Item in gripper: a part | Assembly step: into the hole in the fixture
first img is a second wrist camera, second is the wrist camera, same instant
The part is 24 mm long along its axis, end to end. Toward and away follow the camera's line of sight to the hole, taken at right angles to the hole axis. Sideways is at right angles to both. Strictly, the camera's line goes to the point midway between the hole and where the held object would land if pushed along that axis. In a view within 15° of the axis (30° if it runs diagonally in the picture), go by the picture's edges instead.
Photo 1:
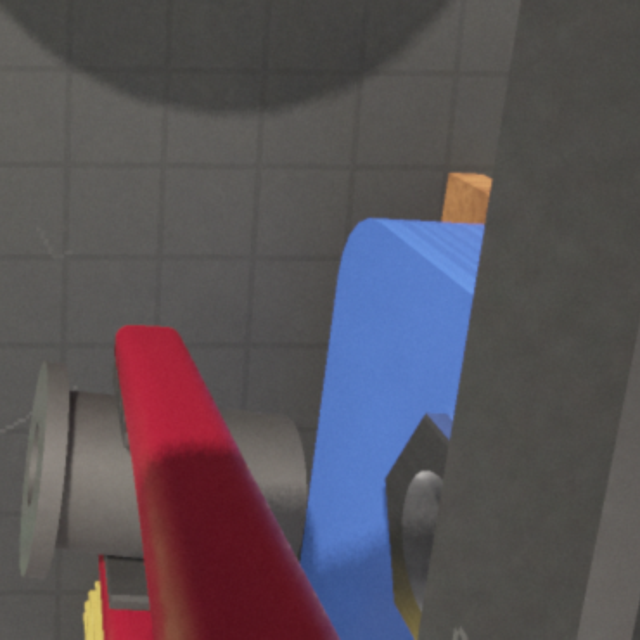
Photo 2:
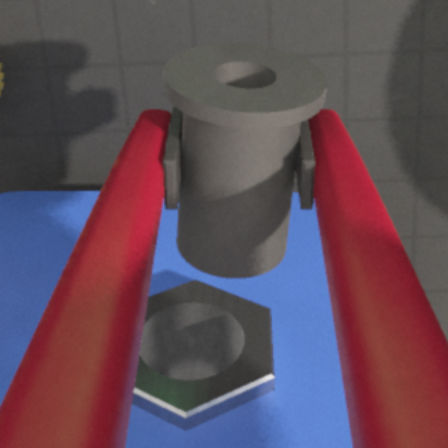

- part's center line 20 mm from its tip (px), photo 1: (79, 469)
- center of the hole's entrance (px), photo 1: (433, 550)
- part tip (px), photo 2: (231, 242)
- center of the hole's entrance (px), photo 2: (191, 339)
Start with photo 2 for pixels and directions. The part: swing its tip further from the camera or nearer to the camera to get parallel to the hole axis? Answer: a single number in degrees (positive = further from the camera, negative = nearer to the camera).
0
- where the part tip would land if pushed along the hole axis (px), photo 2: (231, 338)
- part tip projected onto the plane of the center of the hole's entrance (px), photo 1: (441, 497)
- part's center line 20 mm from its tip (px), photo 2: (242, 107)
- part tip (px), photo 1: (280, 491)
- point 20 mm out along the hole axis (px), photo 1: (236, 542)
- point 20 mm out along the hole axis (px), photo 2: (187, 219)
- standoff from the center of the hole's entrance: 16.2 mm
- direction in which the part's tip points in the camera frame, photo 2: [-0.07, 0.92, 0.39]
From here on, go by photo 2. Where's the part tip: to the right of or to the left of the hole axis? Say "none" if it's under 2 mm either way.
right
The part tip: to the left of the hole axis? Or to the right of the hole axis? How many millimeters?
right, 5.7 mm
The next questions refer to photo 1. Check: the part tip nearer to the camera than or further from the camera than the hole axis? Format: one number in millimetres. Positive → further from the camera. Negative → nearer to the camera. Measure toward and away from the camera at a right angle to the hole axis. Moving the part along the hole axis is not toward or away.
-3.0
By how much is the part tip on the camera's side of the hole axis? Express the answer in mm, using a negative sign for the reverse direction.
3.0
